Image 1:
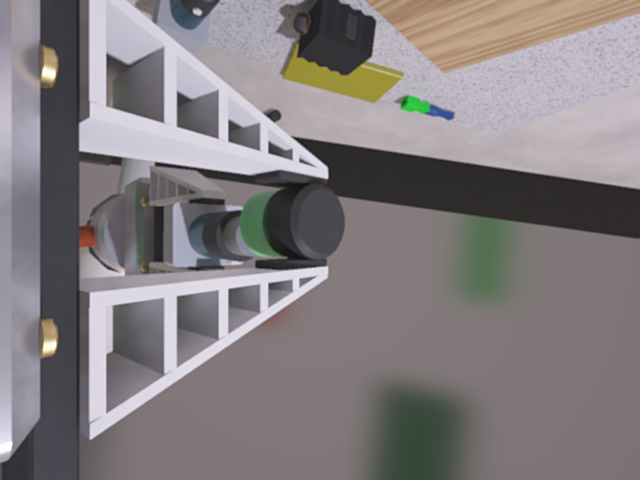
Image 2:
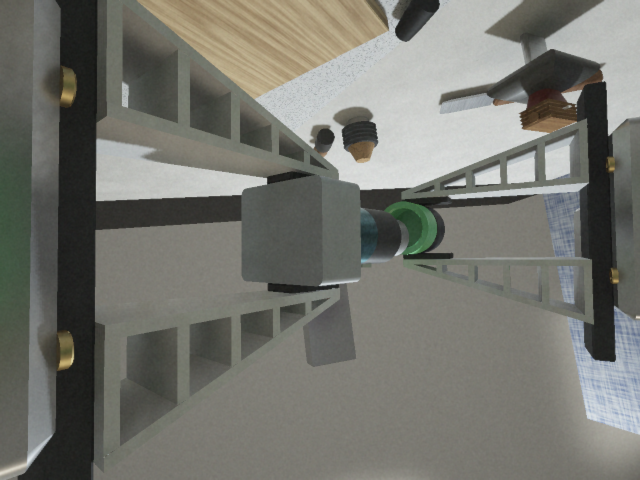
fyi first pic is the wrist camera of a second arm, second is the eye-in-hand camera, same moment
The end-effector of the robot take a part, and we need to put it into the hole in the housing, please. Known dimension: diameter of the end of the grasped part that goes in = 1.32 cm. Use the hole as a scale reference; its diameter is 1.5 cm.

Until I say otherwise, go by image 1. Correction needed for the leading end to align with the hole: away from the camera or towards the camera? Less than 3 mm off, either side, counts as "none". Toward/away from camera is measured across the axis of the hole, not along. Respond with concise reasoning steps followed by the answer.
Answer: Image 1: leading end at (254, 236), hole at (267, 224)
Image 2: leading end at (393, 237), hole at (402, 228)
Let g be the gap along the axis, d the offset away from image 1's camera, and s the offset downward in image 1
s ≈ 3.6 mm
In image 1 it looks 4.5 mm out along the axis: 0.59 g - 0.8 d + 0.02 s = 4.5
In image 2 it looks 2.7 mm out along the axis: 0.35 g + 0.93 d - 0.07 s = 2.7
Solving: g = 7.8 mm, d = 0.2 mm
So: none

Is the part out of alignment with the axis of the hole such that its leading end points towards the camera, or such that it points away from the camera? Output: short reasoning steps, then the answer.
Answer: Leading end at (254, 236)
50 mm back along its center line: (202, 235)
If it were straight, that would be at (185, 237)
The difference has a component of 16.9 px away from the camera
At about 2.25 px/mm, that's 16.9 / 2.25 = 7.5 mm
Its tail end leans asin(7.5 / 50) = 9° that way, so its leading end points towards the camera
So: towards

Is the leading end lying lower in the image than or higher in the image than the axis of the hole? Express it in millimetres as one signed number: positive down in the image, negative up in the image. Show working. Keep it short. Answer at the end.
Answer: Leading end at (254, 236), hole at (267, 224)
Gap along the axis ≈ 7.8 mm
Pushed straight in, it lands at (268, 236)
Its miss has a component of 11.8 px down in the image
Scale that way ≈ 3.28 px/mm
Offset = 11.8 / 3.28 = 3.6 mm
So: 3.6
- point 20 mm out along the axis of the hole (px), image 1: (232, 226)
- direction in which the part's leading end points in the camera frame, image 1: [0.58, 0.02, -0.81]
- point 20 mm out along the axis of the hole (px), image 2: (380, 226)
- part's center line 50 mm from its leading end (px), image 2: (292, 233)
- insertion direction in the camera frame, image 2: [0.54, 0.00, 0.84]
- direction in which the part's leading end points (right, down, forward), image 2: [0.66, 0.02, 0.75]
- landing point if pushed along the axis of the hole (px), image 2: (401, 237)

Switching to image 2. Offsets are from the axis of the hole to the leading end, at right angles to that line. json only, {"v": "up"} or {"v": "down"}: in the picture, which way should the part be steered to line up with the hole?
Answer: {"v": "up"}
